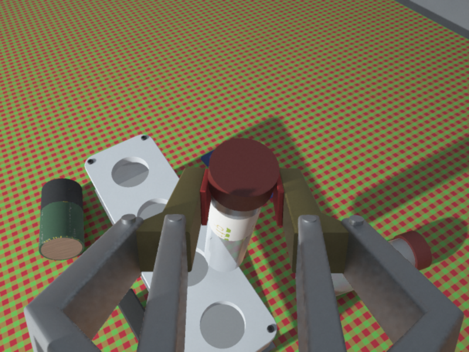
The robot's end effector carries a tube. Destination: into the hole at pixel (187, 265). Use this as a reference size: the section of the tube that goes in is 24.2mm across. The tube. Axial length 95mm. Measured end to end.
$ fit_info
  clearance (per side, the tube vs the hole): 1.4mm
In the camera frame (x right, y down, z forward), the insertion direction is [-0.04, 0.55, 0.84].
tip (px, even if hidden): [224, 253]
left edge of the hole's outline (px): [165, 267]
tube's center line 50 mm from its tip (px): [232, 216]
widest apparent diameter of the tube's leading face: 36 px
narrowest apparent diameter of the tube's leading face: 33 px
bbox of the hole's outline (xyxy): [166, 246, 208, 286]
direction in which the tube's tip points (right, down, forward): [-0.11, 0.54, 0.84]
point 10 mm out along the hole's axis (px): [186, 259]
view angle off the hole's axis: 21°
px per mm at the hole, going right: 1.6
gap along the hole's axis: 14.5 mm
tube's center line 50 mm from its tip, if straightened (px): [225, 215]
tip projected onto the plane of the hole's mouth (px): [223, 262]
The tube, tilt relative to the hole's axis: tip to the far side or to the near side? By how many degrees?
far side, 1°
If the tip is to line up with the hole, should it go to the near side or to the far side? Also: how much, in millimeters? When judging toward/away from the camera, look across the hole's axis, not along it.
near side, 0.5 mm
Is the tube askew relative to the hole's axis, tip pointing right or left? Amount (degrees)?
left, 4°
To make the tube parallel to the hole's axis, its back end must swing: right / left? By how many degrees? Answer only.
left, 4°
